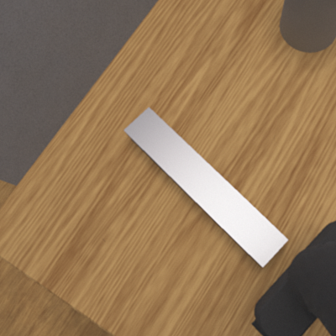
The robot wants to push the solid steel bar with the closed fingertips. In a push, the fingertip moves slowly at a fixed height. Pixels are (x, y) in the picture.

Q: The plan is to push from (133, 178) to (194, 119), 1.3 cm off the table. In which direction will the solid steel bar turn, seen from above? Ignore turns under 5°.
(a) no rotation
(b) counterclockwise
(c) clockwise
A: c
